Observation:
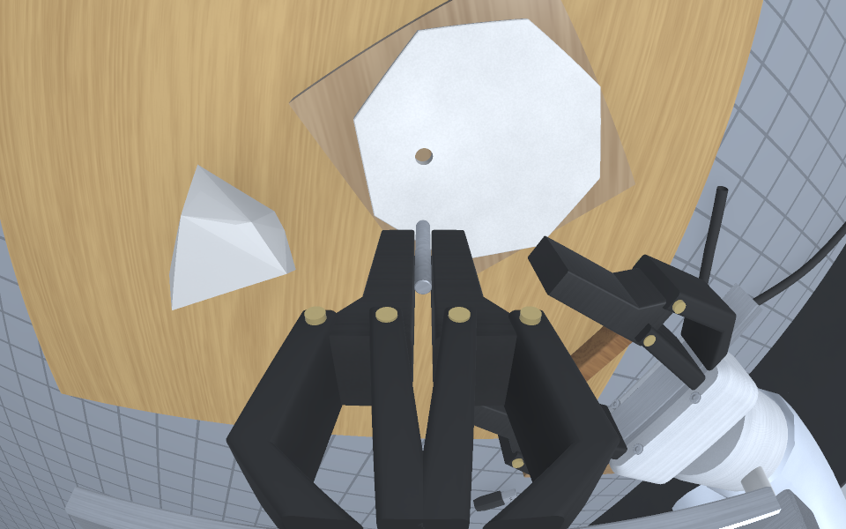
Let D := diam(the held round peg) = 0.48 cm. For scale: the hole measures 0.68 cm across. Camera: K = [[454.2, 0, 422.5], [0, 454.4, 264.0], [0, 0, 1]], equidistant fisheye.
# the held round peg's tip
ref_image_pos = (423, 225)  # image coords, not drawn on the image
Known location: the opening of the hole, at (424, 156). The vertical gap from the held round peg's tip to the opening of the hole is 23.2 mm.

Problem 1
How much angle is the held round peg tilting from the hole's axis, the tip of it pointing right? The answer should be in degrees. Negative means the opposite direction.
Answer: 6
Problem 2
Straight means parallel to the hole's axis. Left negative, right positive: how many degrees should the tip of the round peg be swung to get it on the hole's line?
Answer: -6°
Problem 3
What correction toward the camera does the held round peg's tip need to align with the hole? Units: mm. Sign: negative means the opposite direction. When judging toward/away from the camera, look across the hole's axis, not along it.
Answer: 16.0
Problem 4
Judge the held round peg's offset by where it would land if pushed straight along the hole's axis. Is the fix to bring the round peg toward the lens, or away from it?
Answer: Toward the lens, 16.0 mm.
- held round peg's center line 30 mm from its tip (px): (423, 273)
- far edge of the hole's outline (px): (426, 164)
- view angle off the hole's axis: 20°
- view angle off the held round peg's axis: 27°
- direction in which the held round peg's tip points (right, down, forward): [0.00, -0.53, 0.85]
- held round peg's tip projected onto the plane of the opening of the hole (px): (416, 198)
